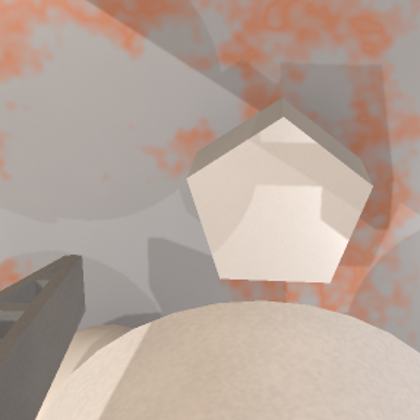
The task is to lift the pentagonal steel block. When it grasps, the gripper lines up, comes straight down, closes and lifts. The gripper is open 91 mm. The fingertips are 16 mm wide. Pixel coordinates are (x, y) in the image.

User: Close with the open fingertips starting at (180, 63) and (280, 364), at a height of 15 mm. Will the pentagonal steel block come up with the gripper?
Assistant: Yes.
